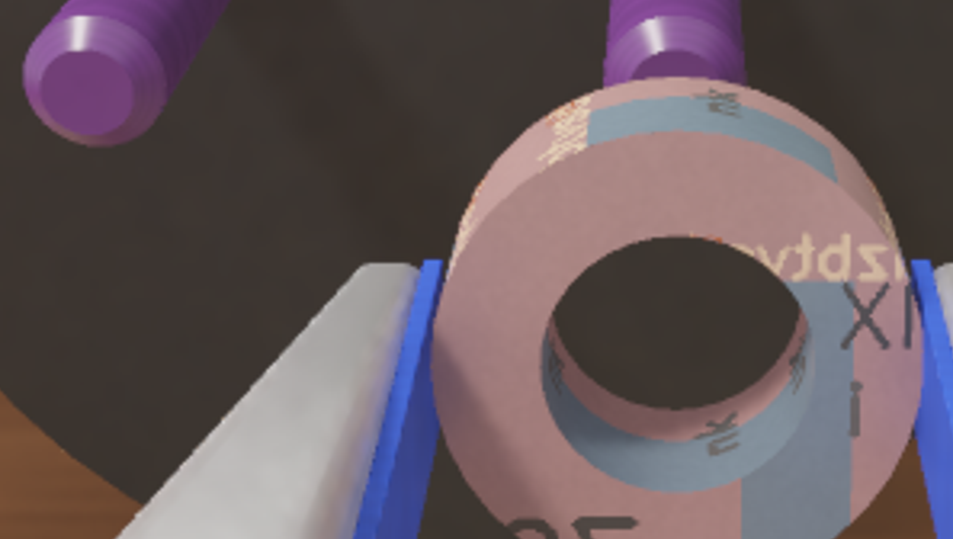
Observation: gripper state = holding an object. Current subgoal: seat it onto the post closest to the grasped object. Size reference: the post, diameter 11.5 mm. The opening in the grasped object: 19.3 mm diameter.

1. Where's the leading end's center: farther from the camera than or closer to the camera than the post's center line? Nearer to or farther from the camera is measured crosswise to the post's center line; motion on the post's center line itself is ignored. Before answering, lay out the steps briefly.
Leading end at [676, 292], post at [674, 92]
Gap along the axis ≈ 9.6 mm
Pushed straight on, it lands at [676, 228]
Its miss has a component of 135.6 px farther from the camera
Scale that way ≈ 11.25 px/mm
Offset = 135.6 / 11.25 = 12.1 mm
Final answer: farther
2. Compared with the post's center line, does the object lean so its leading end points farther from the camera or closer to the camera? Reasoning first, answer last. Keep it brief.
Leading end at [676, 292]
10 mm back along its center line: [677, 356]
If it were straight, that would be at [676, 369]
The difference has a component of 13.2 px closer to the camera
At about 12.37 px/mm, that's 13.2 / 12.37 = 1.1 mm
Its back end leans asin(1.1 / 10) = 6° that way, so its leading end points farther from the camera
Final answer: farther
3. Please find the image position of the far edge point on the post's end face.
[674, 135]
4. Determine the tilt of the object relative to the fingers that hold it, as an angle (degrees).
6°
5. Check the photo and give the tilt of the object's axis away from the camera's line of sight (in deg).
25°
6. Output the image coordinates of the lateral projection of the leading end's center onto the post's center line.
[674, 149]
